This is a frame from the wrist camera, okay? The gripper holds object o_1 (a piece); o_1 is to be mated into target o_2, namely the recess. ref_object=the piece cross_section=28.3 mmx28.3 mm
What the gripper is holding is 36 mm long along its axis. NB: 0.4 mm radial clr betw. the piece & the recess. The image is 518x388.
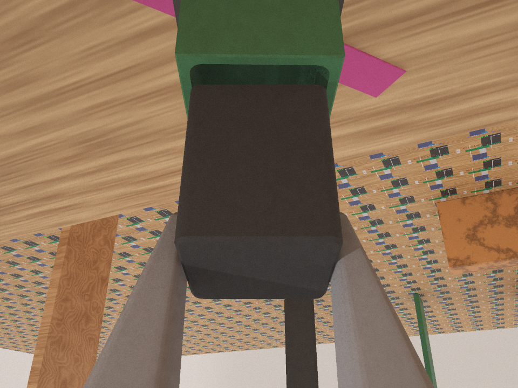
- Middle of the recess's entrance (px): [258, 110]
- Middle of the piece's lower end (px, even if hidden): [258, 127]
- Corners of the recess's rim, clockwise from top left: [187, 63], [331, 65], [314, 146], [201, 145]
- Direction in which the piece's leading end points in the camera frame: [0.00, -0.84, 0.54]
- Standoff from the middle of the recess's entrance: 3.7 mm
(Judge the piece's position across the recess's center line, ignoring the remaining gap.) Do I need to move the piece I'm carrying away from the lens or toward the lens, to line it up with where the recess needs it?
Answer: I need to move it toward the lens.
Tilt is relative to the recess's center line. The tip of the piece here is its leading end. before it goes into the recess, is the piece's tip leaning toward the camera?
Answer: no
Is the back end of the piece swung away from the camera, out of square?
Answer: No
